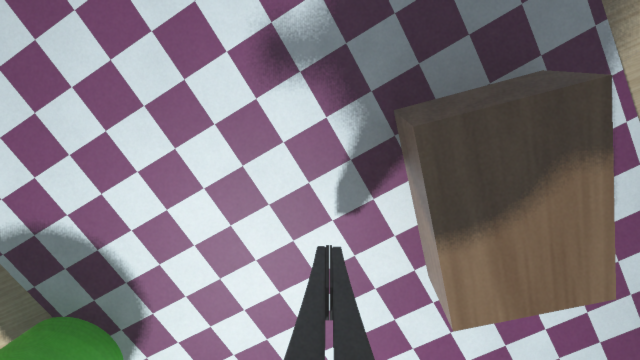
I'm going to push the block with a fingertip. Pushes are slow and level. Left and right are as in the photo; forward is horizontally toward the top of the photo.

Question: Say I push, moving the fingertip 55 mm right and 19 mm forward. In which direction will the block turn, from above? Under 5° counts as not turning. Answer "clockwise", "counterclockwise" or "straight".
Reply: straight
